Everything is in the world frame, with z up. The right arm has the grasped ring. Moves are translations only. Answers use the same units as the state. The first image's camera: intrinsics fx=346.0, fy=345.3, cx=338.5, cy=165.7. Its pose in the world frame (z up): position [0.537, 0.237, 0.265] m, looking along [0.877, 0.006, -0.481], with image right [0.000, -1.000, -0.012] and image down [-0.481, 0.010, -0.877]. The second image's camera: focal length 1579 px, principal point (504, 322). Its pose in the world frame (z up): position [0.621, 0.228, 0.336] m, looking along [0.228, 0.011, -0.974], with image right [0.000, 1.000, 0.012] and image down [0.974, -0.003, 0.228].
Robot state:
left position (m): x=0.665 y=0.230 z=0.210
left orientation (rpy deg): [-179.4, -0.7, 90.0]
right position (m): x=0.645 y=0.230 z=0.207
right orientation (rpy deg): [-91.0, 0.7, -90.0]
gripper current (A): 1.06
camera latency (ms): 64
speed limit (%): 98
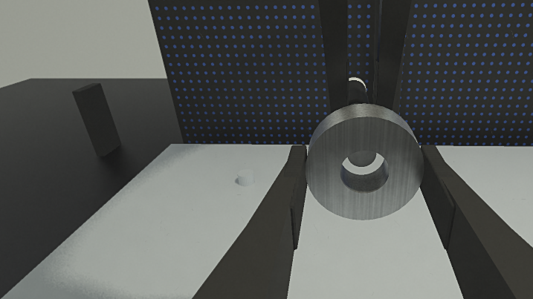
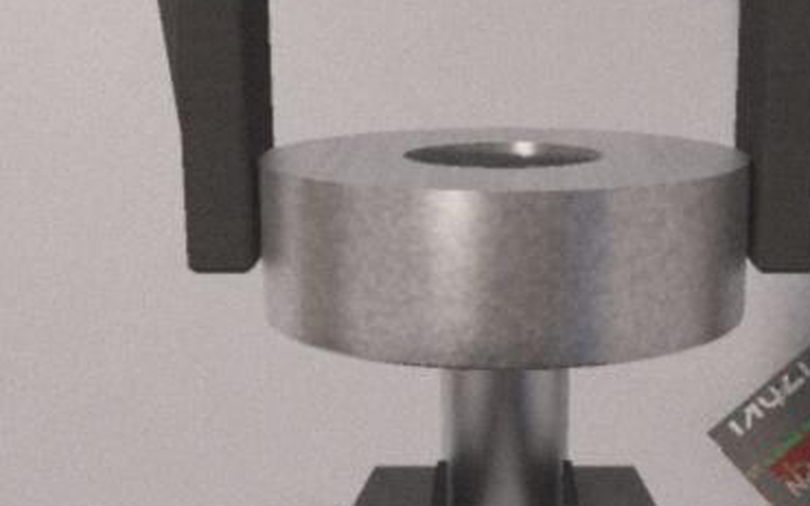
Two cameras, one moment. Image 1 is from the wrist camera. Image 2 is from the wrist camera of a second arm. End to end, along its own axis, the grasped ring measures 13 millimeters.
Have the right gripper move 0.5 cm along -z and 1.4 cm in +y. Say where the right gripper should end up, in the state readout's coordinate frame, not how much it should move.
x=0.645 y=0.244 z=0.202

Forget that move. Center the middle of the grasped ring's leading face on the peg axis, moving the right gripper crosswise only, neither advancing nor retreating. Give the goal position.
x=0.645 y=0.230 z=0.206
